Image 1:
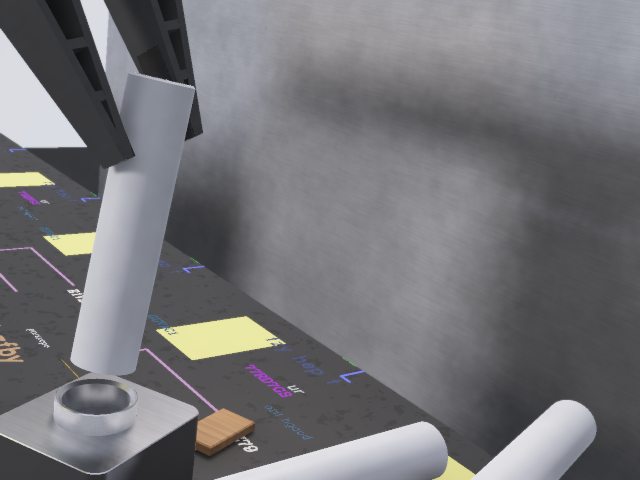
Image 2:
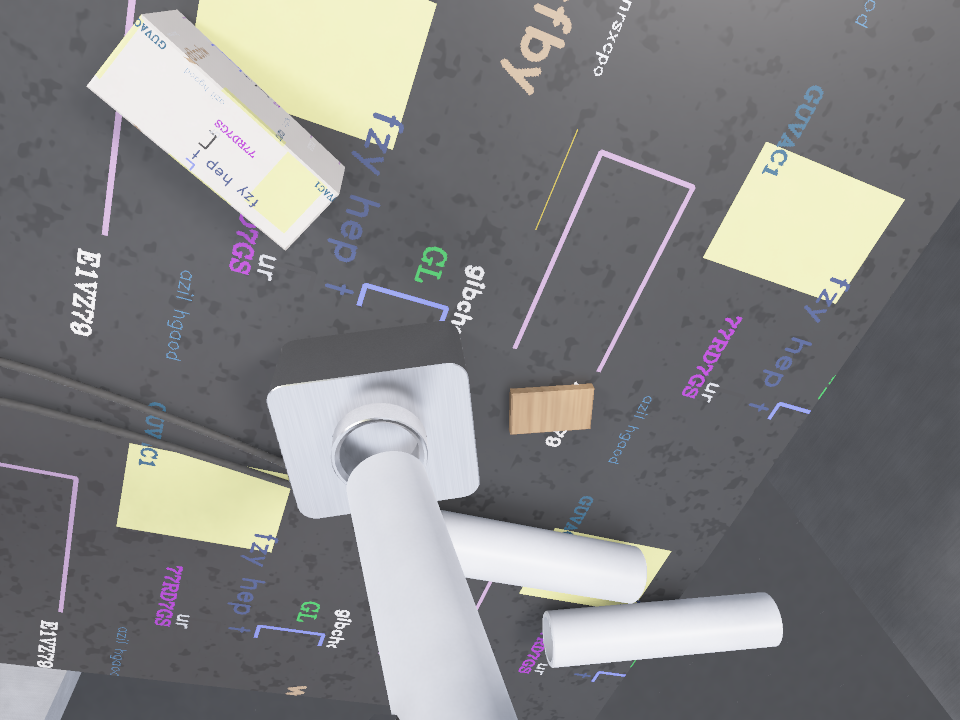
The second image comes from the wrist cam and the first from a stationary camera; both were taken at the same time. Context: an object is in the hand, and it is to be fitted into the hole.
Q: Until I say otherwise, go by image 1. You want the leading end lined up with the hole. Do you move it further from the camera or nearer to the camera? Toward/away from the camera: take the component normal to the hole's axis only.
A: Nearer
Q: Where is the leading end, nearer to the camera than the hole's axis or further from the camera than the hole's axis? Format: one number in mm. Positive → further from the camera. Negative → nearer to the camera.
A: 1.6
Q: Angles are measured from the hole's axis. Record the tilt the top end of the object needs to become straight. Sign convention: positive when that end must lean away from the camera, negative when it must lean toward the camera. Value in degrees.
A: -7°
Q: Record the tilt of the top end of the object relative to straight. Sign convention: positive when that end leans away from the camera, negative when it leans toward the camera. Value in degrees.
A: 7°
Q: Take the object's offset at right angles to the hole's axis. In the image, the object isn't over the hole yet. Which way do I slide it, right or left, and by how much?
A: Left, 1.7 mm
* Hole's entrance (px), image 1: [96, 395]
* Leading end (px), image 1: [103, 363]
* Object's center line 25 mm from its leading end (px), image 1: [116, 301]
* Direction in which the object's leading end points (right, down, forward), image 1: [-0.23, 0.96, 0.14]
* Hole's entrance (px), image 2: [379, 458]
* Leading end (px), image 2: [387, 483]
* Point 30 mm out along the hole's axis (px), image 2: [379, 523]
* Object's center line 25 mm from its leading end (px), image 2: [403, 541]
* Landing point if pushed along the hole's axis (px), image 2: [387, 457]
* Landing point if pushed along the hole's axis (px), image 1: [101, 393]
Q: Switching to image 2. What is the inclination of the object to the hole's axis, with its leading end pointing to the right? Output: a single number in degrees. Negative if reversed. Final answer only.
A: -10
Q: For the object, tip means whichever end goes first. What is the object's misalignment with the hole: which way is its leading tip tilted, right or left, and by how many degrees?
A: Left, 10 degrees
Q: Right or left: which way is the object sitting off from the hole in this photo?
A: right
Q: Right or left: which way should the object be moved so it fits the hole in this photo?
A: left
